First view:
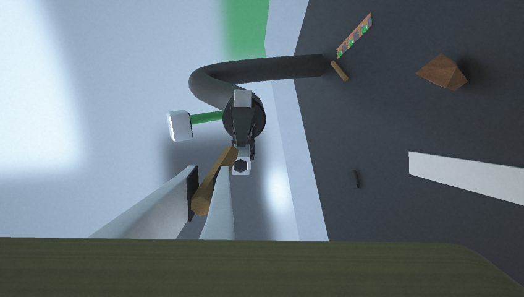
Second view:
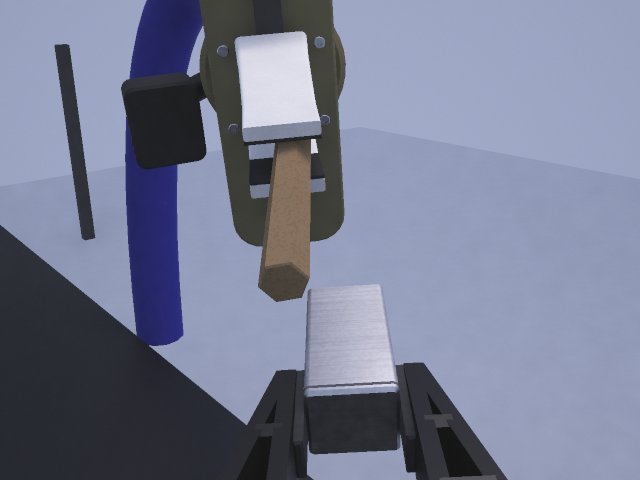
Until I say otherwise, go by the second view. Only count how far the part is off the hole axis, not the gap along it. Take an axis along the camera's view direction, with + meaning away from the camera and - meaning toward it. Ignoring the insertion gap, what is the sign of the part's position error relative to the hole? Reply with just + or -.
-
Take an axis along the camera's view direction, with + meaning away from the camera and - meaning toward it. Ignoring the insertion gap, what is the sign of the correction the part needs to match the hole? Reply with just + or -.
+
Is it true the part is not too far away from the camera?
Yes
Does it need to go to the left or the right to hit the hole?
right
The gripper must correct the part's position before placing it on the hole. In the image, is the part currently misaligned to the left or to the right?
To the left
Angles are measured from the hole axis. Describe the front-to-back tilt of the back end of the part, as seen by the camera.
Leaning toward the camera
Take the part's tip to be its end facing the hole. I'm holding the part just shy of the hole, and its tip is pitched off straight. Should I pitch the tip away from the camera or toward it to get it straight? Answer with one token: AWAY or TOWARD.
TOWARD
